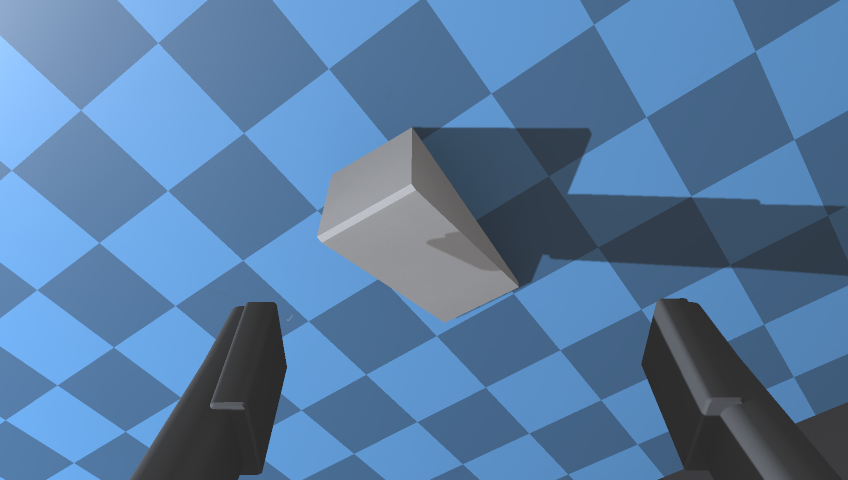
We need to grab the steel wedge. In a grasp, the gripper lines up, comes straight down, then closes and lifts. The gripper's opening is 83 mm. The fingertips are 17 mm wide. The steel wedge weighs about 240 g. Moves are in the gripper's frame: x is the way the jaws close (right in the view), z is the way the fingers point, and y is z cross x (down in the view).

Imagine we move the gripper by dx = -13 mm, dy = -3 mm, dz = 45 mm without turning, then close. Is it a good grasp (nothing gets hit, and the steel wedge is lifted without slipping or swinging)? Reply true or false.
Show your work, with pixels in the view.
Open fingertips: (264, 220) and (558, 217)
Their height above the table: 8 mm
Way in: clear.
The fingers overlap it by 24 mm from their tips.
Width at the pads: 42 mm
Once gripped, the pads press on it head-on.
Weight: about 240 g
Center of mass: (414, 230), 4 mm horizontally from the middle of where it's gripped
The pads can hold that.
Answer: true
